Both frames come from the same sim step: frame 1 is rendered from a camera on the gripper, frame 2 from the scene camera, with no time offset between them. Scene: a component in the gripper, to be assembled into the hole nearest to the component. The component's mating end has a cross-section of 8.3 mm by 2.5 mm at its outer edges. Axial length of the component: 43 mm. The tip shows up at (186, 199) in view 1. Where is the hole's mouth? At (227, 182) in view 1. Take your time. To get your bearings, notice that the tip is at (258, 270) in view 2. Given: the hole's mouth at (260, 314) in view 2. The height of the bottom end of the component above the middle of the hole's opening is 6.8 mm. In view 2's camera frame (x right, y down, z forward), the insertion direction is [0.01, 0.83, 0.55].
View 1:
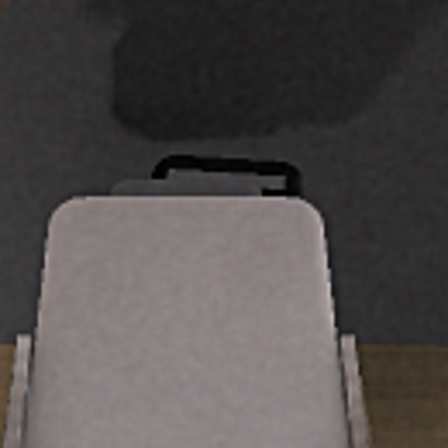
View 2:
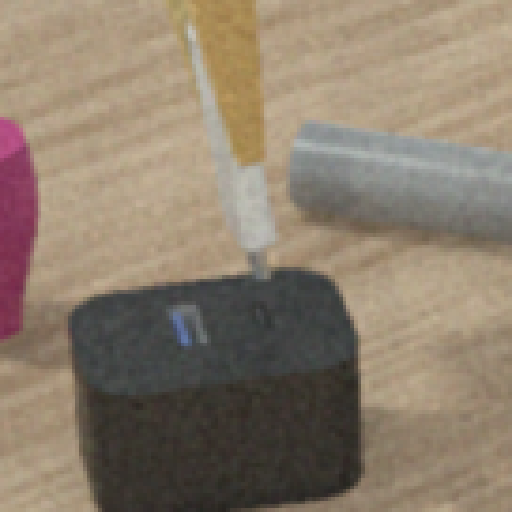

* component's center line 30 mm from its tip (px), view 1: (186, 438)
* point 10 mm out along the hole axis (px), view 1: (246, 229)
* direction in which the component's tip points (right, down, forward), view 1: [0.00, -0.43, 0.90]
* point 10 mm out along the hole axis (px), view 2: (257, 262)
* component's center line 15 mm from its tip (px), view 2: (242, 190)
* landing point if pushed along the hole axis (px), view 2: (260, 304)
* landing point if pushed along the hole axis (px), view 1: (175, 169)
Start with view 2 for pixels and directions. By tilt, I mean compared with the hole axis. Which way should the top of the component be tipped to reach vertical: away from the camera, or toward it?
toward
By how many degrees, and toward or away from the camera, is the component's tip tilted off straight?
3 degrees, toward the camera.
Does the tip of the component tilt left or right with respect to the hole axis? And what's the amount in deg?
right, 7°
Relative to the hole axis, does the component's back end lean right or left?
left
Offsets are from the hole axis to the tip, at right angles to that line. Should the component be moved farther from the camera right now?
No
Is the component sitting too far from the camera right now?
Yes
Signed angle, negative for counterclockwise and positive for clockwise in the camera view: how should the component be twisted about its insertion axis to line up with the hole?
5°
